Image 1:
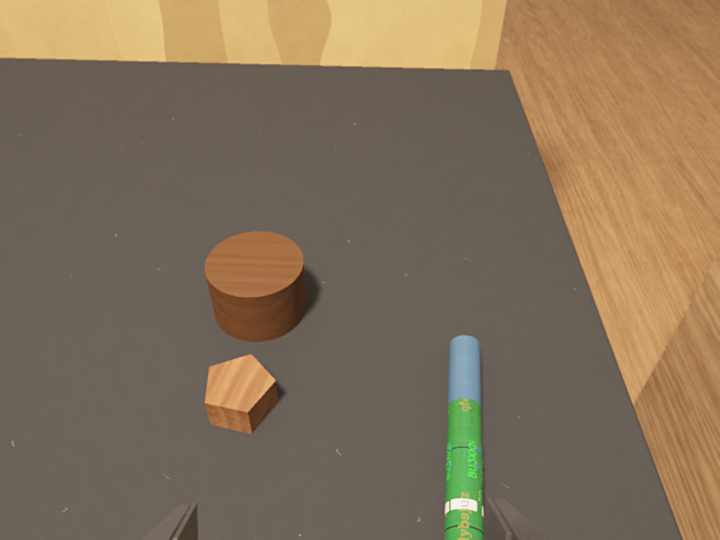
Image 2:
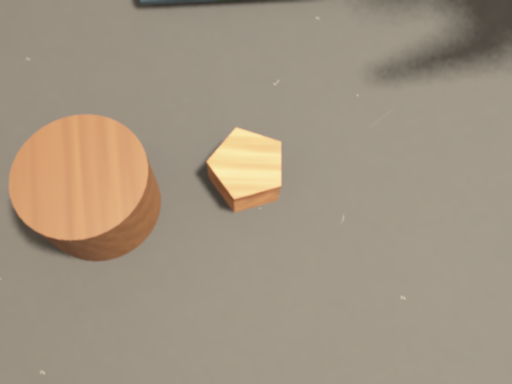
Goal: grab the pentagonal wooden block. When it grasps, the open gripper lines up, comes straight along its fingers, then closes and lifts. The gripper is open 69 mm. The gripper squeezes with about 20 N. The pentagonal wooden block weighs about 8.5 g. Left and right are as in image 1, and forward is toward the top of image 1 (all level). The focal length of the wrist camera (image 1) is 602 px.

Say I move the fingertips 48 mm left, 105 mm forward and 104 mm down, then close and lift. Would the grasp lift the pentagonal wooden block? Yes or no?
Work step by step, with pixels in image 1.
Open fingertips: [177, 403] and [320, 401]
Their height above the table: 10 mm
Way in: clear.
The fingers overlap it by 13 mm from their tips.
Width at the pads: 29 mm
Once gripped, the pads press on it about 20° from head-on.
Weight: about 8.5 g
Center of mass: [240, 393]
The pads can hold that.
Answer: Yes
